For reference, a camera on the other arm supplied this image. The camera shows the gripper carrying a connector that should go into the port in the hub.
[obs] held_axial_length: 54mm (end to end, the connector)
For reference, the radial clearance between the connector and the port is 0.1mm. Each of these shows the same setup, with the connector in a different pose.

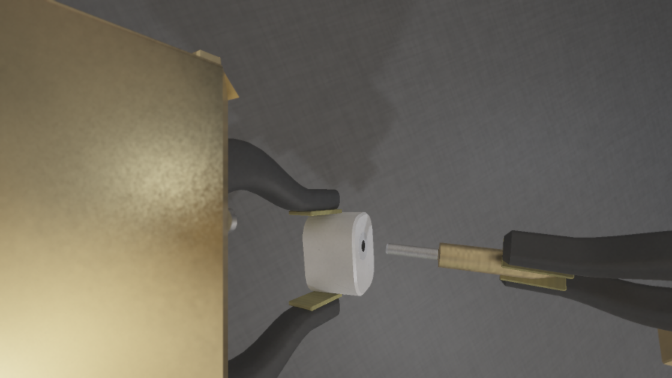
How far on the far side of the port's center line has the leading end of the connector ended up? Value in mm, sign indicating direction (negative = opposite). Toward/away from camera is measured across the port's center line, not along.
0.9
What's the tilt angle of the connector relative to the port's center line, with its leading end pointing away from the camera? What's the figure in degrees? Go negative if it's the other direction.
-11
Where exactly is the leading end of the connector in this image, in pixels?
(386, 248)
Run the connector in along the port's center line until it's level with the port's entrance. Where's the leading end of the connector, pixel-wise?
(364, 247)

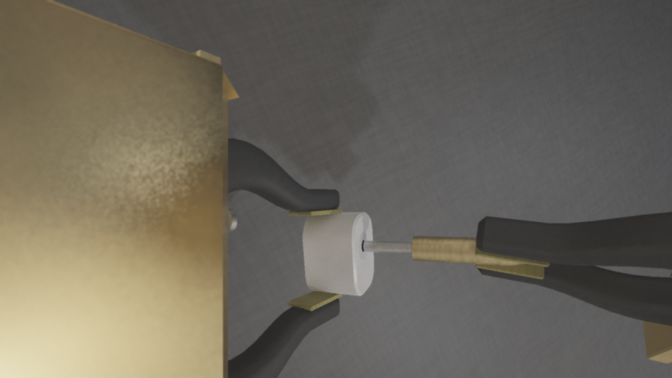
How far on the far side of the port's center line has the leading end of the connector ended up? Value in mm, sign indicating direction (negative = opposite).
0.0
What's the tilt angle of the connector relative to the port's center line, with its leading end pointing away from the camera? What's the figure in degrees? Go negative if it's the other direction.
0
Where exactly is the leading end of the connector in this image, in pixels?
(363, 246)
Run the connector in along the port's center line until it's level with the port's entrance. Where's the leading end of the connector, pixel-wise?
(363, 245)

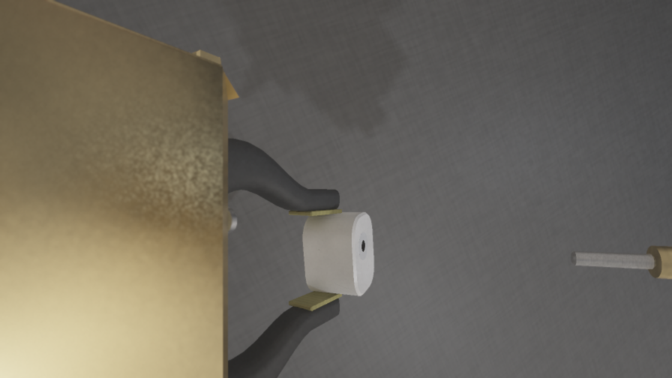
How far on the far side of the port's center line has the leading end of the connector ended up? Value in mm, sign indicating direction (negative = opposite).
-0.9
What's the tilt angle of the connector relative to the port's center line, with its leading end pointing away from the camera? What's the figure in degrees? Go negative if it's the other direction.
0
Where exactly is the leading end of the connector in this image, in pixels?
(571, 258)
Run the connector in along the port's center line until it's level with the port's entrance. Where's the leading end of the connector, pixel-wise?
(362, 248)

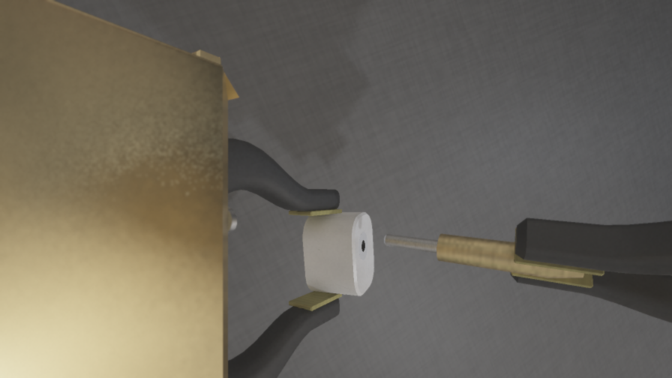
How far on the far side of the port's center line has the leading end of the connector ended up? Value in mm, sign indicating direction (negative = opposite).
-5.4
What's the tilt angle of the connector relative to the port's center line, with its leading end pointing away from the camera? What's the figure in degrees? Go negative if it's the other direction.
7
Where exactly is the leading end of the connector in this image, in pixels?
(385, 239)
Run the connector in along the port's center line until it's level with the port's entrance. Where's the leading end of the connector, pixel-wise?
(358, 238)
